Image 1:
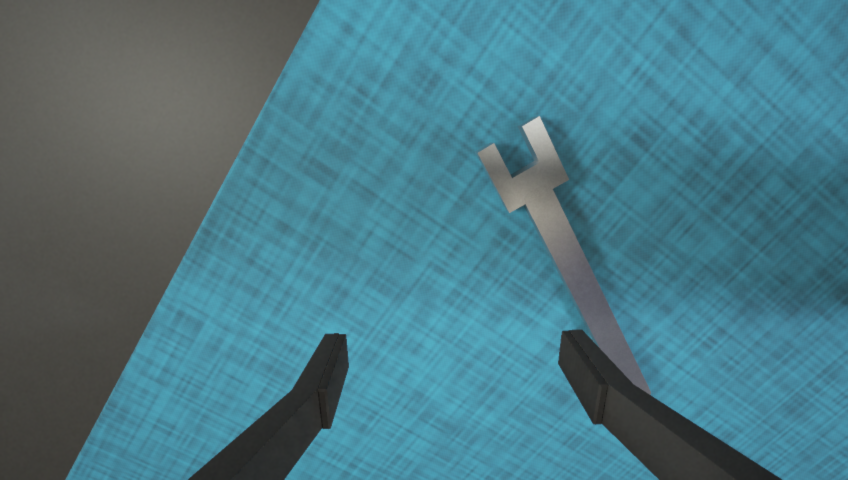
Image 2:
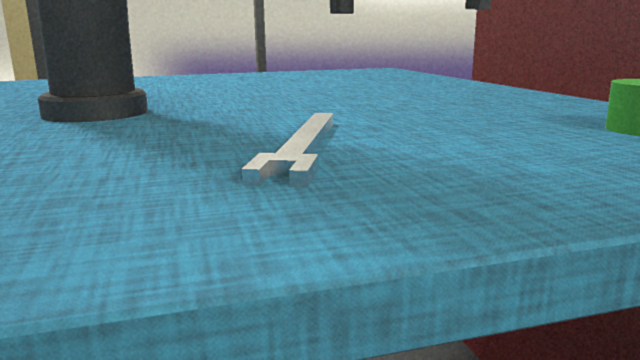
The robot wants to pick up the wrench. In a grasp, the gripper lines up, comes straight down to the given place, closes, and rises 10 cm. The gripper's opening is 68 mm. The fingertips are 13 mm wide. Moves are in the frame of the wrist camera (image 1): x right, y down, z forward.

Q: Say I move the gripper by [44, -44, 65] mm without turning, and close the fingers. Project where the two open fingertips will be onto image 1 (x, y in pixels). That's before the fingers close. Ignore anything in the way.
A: [464, 223] and [600, 221]

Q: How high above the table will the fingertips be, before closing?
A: 5 mm

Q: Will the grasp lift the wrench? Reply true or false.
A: true
